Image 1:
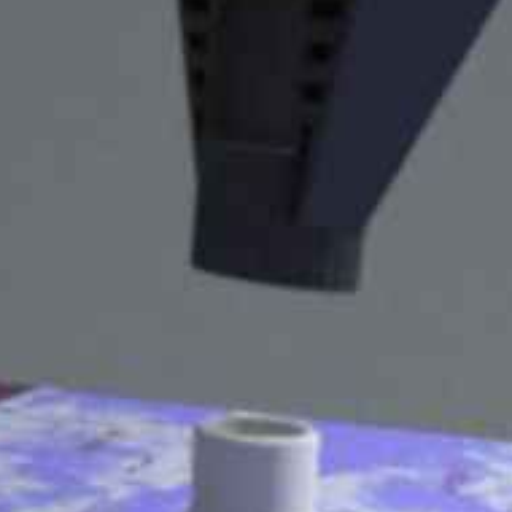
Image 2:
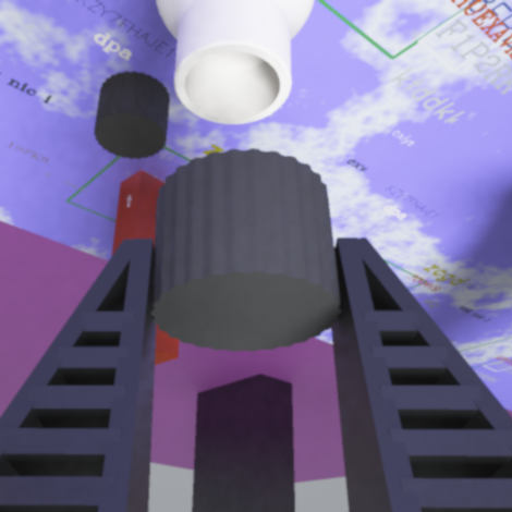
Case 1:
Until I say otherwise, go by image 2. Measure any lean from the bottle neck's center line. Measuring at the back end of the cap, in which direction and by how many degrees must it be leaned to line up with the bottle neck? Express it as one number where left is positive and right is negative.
+2°
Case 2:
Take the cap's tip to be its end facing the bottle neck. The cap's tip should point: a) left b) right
b
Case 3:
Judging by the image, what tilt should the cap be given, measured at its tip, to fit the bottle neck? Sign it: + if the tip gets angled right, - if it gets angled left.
2°
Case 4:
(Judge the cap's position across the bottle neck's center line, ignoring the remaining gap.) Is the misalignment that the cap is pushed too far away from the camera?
No
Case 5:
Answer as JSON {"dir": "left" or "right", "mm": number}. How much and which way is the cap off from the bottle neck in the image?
{"dir": "right", "mm": 2.4}
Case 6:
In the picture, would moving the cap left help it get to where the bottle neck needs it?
Yes
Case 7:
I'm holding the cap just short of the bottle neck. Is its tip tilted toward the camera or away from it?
Away from the camera.
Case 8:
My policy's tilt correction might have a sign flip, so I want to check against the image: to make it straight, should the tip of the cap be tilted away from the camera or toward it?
The tip should be tilted toward the camera.
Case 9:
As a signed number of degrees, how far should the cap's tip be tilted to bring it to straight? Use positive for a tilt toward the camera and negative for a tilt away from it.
+2°
